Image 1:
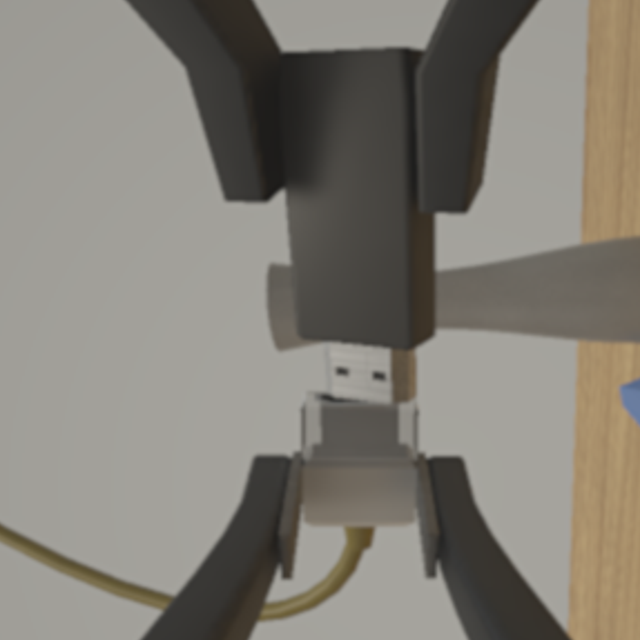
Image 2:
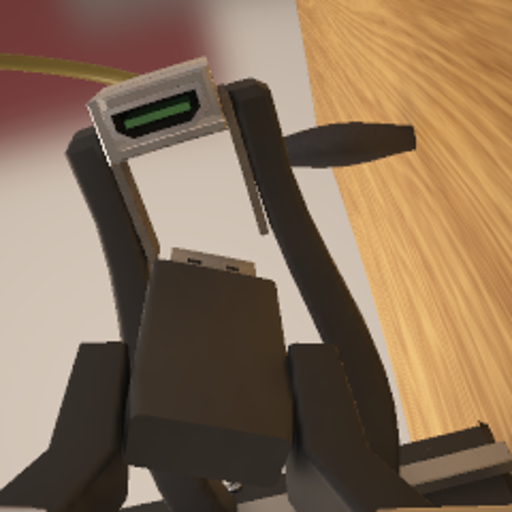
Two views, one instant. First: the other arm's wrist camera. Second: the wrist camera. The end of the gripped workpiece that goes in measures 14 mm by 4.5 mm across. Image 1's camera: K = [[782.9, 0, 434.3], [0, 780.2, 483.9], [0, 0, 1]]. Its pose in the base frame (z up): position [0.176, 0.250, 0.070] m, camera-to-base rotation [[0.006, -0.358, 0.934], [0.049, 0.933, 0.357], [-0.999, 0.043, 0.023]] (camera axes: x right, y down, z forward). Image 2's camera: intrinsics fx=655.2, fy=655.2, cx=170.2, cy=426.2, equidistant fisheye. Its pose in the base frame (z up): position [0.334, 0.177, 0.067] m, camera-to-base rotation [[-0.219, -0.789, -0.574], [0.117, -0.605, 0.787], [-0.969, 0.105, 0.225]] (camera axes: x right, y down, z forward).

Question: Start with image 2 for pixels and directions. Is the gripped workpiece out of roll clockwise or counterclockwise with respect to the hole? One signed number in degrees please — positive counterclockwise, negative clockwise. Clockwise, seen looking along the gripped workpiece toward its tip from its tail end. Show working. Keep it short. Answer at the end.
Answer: Across its tip, its midline runs from (170, 257) to (251, 273)
Matched to the hole, that would run from (171, 275) to (251, 255)
So it's rolled about 28° clockwise
=> -28
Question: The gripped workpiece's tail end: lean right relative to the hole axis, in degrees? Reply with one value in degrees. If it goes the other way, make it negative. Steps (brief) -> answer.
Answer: Tip at (211, 265)
30 mm back along its center line: (209, 369)
If it were straight, that would be at (215, 354)
The difference has a component of 5.3 px left
At about 7.71 px/mm, that's 5.3 / 7.71 = 0.7 mm
Its tail end leans asin(0.7 / 30) = 1° that way, so its tip points right
=> -1
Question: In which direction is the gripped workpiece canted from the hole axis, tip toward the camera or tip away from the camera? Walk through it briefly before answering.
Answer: Tip at (211, 265)
30 mm back along its center line: (209, 369)
If it were straight, that would be at (215, 354)
The difference has a component of 15.5 px away from the camera
At about 6.64 px/mm, that's 15.5 / 6.64 = 2.3 mm
Its tail end leans asin(2.3 / 30) = 4° that way, so its tip points toward the camera
=> toward
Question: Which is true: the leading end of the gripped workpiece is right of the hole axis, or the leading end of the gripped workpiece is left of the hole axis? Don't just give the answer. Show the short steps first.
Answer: Tip at (211, 265), hole at (157, 115)
Gap along the axis ≈ 7.3 mm
Pushed straight in, it lands at (210, 250)
Its miss has a component of 60.4 px right
Scale that way ≈ 5.87 px/mm
Offset = 60.4 / 5.87 = 10.3 mm
=> right
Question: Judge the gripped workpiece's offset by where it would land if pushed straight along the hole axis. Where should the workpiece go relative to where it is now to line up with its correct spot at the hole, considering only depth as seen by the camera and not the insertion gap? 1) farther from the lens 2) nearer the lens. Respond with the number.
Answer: 2
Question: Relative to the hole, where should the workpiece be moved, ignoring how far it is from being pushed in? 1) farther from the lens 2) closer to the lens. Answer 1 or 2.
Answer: 2
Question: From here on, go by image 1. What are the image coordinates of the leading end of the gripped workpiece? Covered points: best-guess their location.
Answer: (368, 396)
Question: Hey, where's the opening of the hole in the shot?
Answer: (360, 399)
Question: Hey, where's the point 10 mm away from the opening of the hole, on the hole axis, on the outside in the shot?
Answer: (360, 345)
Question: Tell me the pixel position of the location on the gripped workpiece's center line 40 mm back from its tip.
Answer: (356, 104)
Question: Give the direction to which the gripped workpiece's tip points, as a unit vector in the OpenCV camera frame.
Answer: [0.01, 0.91, 0.42]
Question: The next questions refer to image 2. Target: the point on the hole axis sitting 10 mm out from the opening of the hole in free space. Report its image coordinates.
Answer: (153, 126)
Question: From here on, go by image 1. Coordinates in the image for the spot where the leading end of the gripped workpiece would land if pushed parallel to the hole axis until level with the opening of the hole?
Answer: (368, 442)
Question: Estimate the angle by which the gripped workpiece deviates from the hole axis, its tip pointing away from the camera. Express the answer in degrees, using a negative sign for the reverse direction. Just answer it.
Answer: 4
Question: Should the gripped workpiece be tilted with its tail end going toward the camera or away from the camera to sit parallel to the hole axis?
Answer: away
